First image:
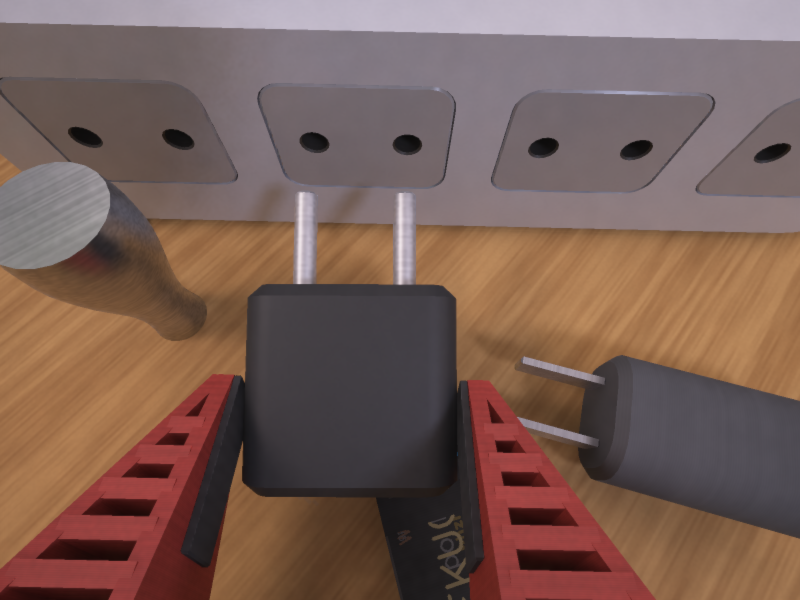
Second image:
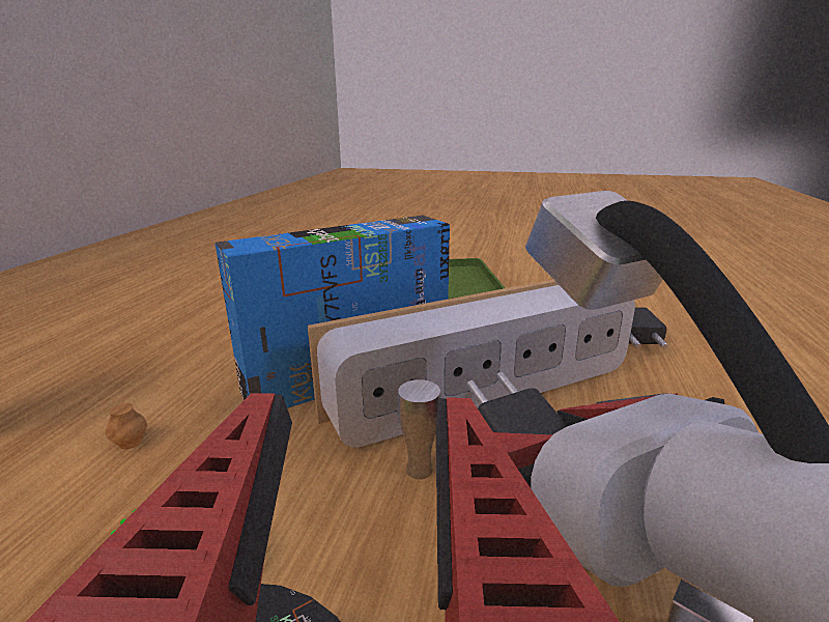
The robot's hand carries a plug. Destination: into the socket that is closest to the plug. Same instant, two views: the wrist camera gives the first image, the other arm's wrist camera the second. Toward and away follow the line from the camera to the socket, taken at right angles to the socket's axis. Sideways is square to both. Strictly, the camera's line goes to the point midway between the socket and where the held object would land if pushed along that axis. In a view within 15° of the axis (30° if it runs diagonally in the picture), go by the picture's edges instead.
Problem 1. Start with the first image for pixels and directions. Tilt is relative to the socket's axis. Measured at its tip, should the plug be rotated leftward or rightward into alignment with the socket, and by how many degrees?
Rightward, 3°

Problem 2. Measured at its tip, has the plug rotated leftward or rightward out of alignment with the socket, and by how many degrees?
Leftward, 3°

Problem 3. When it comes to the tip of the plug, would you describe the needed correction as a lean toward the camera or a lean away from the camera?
Away
